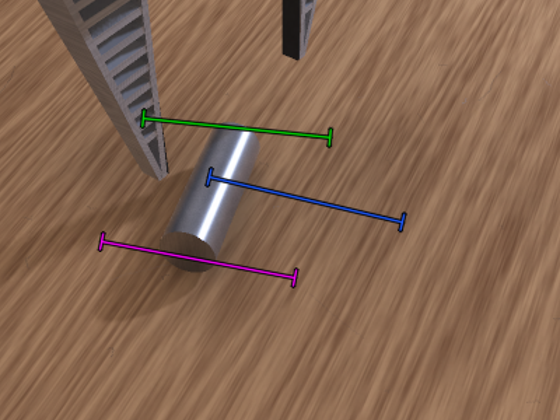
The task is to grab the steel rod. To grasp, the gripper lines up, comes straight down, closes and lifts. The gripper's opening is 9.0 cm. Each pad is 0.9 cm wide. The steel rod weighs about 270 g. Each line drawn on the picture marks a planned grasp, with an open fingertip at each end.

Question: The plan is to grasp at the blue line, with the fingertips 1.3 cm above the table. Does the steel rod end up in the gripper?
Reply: No
